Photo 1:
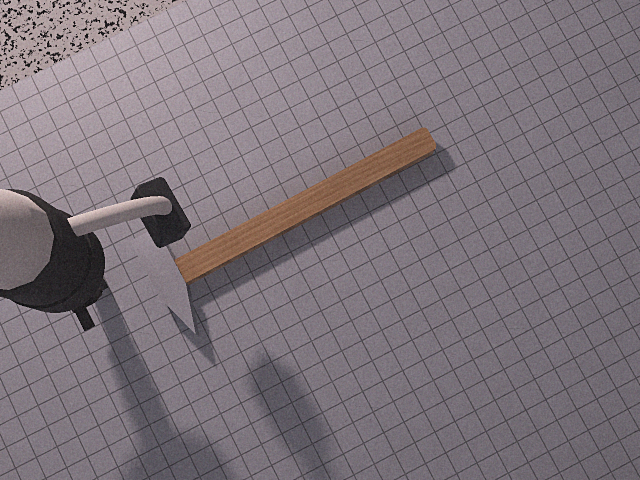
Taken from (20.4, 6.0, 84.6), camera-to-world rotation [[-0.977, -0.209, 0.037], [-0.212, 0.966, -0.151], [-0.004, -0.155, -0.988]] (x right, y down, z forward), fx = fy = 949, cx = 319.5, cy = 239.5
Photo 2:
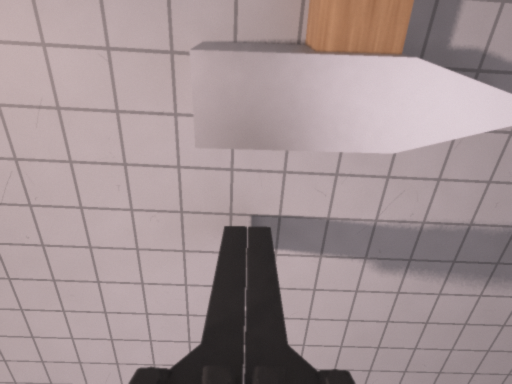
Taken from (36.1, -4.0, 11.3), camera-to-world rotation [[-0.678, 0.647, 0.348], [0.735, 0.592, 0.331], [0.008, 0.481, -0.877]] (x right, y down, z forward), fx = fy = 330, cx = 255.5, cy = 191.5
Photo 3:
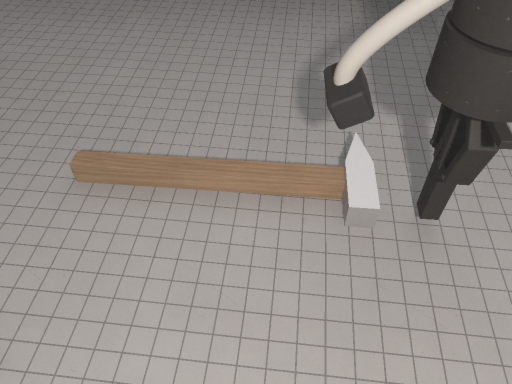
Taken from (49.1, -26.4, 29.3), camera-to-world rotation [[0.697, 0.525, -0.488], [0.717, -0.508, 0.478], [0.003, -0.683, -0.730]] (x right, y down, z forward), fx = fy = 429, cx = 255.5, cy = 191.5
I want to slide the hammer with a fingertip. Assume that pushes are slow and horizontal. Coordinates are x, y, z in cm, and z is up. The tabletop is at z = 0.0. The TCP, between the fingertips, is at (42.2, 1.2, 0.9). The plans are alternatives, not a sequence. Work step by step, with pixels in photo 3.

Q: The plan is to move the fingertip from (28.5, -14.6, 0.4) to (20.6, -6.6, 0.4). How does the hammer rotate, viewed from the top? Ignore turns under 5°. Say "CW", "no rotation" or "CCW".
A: Center of mass: (335, 182)
Path: (185, 225) to (200, 141)
Looking along the push, its line passes 13.2 cm left of the center of mass.
Pushing on the left turns it clockwise.
Answer: CW

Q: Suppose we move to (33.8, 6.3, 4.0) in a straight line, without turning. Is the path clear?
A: Path of the gripper's tip: (427, 211) to (387, 116)
Height above the table: 0.9 cm to 4.0 cm
Nothing is in the way.
Answer: Yes

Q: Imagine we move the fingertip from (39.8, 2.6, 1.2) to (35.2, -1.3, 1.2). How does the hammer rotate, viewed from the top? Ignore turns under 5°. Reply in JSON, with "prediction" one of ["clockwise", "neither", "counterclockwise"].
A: Center of mass: (335, 182)
Path: (412, 187) to (345, 182)
Looking along the push, its line passes 0.1 cm right of the center of mass.
That leaves almost no lever to turn it.
Answer: {"prediction": "neither"}
